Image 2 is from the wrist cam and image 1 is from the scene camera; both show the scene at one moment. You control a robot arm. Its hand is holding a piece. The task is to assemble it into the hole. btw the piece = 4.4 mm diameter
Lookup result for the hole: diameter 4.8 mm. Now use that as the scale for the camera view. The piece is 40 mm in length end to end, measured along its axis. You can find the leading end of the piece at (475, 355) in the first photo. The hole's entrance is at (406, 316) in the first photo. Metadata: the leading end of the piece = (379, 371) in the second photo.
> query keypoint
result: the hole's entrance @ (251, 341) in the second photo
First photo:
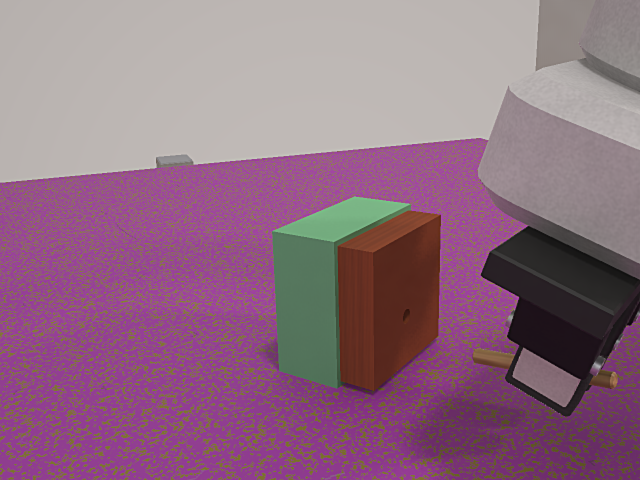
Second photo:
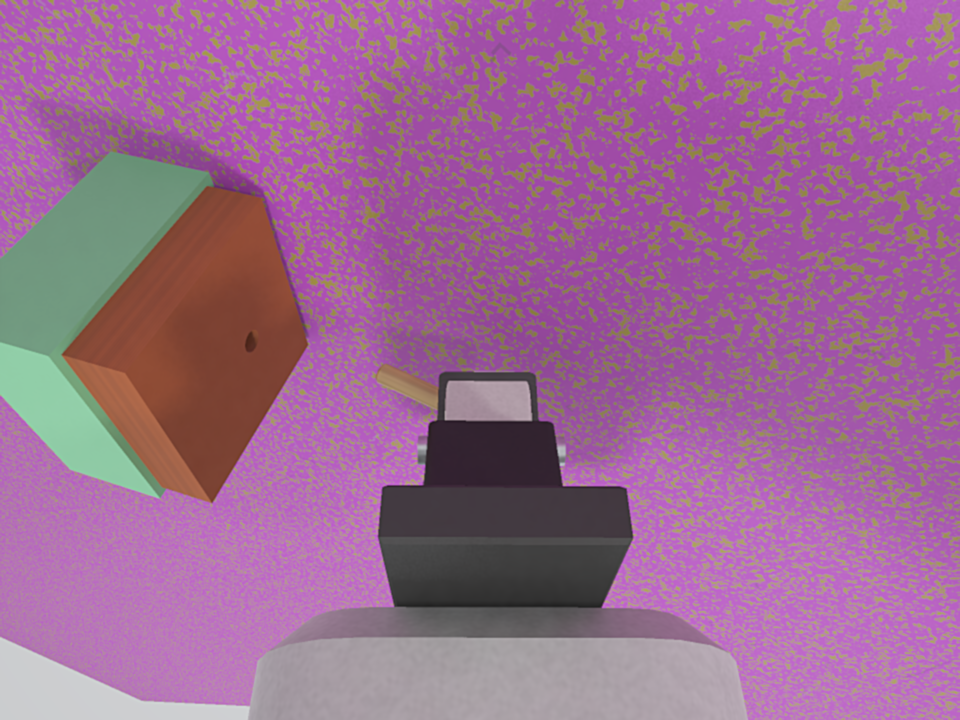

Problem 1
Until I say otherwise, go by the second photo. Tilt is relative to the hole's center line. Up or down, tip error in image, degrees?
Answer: Up 9°
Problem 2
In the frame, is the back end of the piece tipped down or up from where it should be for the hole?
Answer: down
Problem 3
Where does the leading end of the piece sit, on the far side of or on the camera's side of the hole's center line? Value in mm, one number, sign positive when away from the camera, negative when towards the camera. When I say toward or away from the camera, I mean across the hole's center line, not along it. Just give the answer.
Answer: 7
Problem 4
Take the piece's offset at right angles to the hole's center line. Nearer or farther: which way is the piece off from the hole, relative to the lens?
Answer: Farther
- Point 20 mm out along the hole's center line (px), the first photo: (466, 329)
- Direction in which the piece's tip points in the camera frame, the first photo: [-0.75, -0.06, 0.66]
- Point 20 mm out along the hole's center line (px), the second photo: (342, 365)
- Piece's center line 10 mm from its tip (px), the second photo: (422, 391)
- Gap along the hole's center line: 25 mm
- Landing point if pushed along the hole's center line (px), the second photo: (269, 342)
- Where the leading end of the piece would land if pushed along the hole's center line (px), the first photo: (397, 336)
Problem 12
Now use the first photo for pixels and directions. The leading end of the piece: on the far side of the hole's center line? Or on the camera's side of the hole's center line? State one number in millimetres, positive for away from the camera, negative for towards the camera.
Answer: -3
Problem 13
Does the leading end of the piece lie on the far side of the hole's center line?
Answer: No
